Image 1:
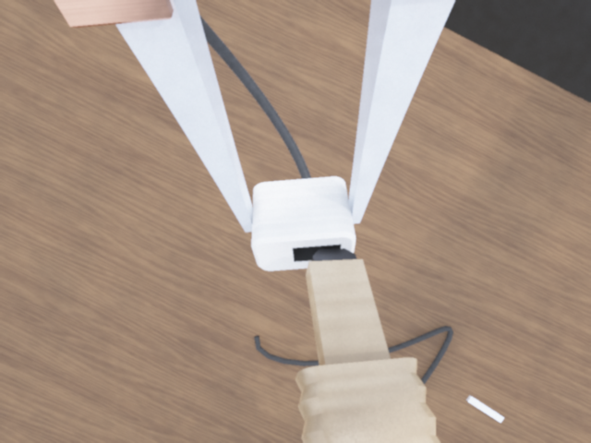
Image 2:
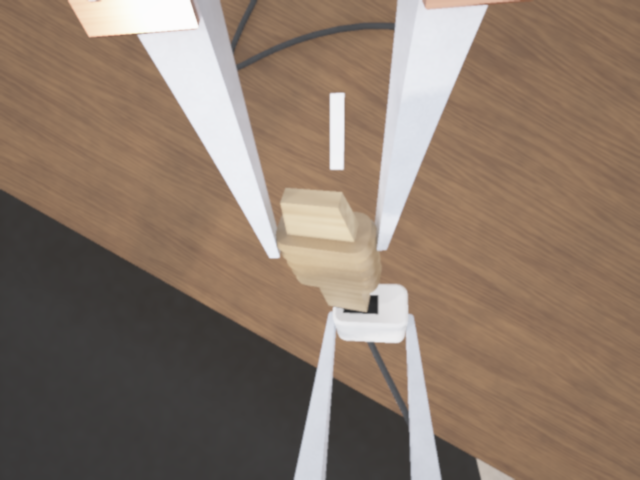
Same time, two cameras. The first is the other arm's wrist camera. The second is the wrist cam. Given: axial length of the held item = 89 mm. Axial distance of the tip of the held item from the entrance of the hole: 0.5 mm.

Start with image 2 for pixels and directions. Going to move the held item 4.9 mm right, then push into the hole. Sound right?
No. Tilt the held item's rear end 4° right, pivoting on its tip. Twist it 9° counterclockwise, as seen from its rear end. Then make that move, and guide it straight in.

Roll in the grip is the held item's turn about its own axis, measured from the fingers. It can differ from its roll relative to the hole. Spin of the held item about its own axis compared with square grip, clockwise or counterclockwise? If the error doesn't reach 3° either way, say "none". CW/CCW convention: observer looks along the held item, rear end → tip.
Clockwise
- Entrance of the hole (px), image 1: x=316, y=253
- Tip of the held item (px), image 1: x=330, y=252
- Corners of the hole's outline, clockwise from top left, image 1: x=292, y=247, x=341, y=244, x=339, y=258, x=293, y=262
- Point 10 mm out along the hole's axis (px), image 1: x=319, y=278
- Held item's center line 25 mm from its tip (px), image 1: x=344, y=320
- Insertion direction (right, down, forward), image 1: [-0.05, -0.80, 0.59]
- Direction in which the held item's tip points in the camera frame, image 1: [-0.11, -0.78, 0.62]
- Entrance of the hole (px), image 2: x=360, y=304
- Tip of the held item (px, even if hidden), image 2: x=350, y=304
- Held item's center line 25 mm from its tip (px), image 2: x=343, y=284
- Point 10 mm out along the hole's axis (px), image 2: x=360, y=296
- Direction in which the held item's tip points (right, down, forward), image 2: [0.20, 0.49, 0.85]
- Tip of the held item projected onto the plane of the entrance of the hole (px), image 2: x=350, y=304
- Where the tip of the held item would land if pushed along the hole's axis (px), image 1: x=330, y=251

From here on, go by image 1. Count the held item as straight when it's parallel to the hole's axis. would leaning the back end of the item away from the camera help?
yes

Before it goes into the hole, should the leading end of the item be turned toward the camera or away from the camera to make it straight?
toward

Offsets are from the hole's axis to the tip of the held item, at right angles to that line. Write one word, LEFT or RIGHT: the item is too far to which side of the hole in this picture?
RIGHT
